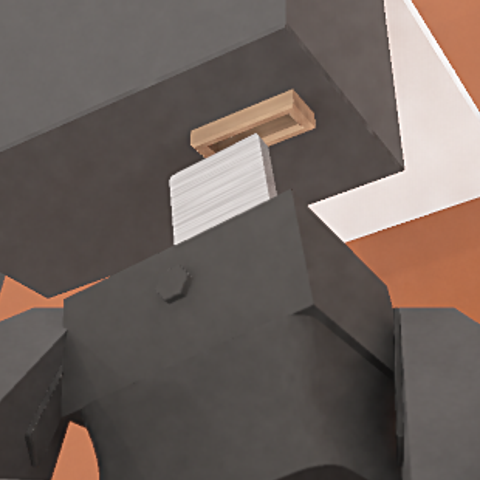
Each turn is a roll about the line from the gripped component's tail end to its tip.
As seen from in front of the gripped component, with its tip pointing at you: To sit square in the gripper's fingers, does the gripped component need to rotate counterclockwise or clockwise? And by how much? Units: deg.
counterclockwise, 25.4 degrees
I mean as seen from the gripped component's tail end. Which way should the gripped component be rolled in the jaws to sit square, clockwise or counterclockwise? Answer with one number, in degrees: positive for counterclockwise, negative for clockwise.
-25.4
